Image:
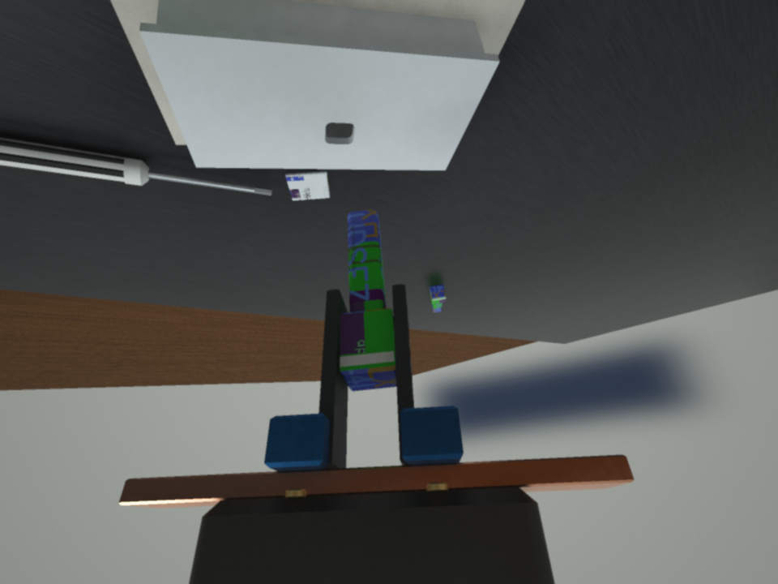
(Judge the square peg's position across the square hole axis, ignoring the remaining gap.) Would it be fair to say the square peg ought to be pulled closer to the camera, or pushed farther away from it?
pulled

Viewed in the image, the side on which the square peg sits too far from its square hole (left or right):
Right

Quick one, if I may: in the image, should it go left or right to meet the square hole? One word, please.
left

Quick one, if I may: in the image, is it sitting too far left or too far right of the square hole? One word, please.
right

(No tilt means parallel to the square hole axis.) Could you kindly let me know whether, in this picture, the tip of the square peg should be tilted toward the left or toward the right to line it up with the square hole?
The tip should be tilted toward the left.

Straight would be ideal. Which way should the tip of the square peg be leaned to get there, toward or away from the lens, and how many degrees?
Toward the lens, 13°

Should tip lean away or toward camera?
toward

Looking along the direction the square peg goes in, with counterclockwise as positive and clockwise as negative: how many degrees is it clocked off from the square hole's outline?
15°
